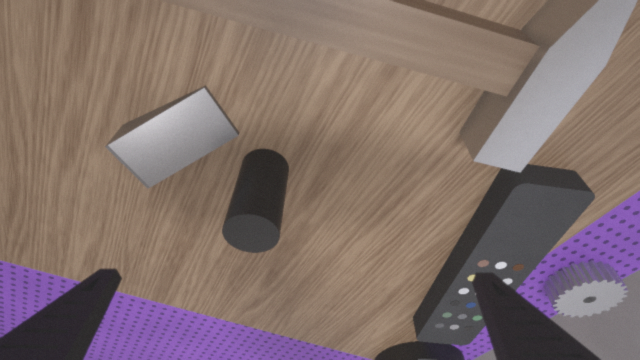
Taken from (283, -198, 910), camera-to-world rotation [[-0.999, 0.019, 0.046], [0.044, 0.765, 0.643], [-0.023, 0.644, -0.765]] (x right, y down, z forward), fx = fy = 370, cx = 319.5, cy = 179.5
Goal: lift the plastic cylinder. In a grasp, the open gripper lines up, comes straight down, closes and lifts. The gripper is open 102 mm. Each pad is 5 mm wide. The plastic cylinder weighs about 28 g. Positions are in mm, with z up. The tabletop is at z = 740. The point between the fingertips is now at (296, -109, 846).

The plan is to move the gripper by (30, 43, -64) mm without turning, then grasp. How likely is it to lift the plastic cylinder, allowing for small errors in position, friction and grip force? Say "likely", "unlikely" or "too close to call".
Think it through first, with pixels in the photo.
Open fingertips: (150, 218) and (353, 220)
Their height above the table: 42 mm
Way in: clear.
The fingers overlap it by 10 mm from their tips.
Width at the pads: 27 mm
Once gripped, the pads press on it head-on.
Weight: about 28 g
Center of mass: (259, 197), 0 mm horizontally from the middle of where it's gripped
The pads can hold that.
Answer: likely
